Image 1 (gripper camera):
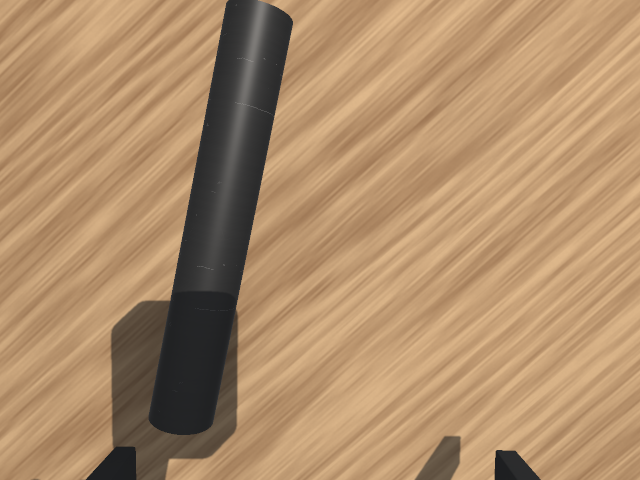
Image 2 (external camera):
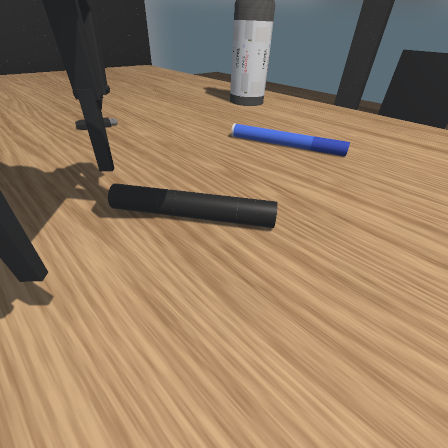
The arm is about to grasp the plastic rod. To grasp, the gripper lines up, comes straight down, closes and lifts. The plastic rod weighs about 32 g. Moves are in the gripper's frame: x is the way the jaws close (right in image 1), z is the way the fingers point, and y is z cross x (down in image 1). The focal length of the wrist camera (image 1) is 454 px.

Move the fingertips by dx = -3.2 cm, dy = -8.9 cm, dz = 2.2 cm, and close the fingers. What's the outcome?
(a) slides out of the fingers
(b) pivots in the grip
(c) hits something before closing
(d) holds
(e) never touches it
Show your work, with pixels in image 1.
Open fingertips: [53, 139] and [374, 143]
Their height above the table: 0.5 cm
Way in: clear.
The fingers overlap it by 1.5 cm from their tips.
Width at the pads: 1.9 cm
Once gripped, the pads press on it about 5° from head-on.
Weight: about 32 g
Center of mass: [219, 223], 2.5 cm horizontally from the middle of where it's gripped
The pads can hold that.
Answer: d
